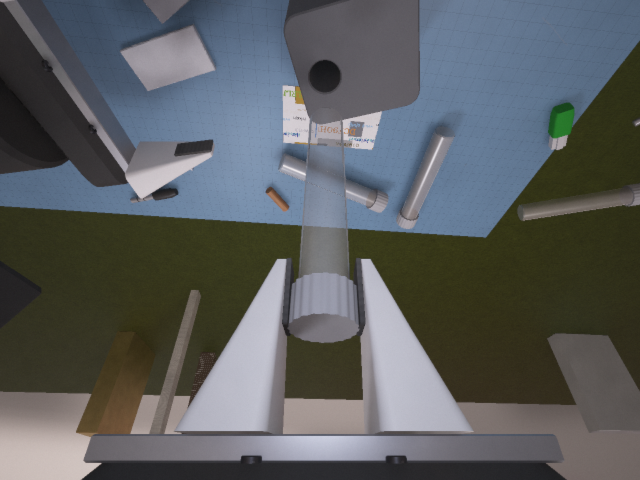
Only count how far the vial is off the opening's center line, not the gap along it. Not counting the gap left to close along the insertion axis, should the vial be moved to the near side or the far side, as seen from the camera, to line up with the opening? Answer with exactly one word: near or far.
near
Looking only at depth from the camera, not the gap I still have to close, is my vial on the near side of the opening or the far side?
It's on the far side.
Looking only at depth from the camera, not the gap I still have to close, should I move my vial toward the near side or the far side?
Toward the near side.
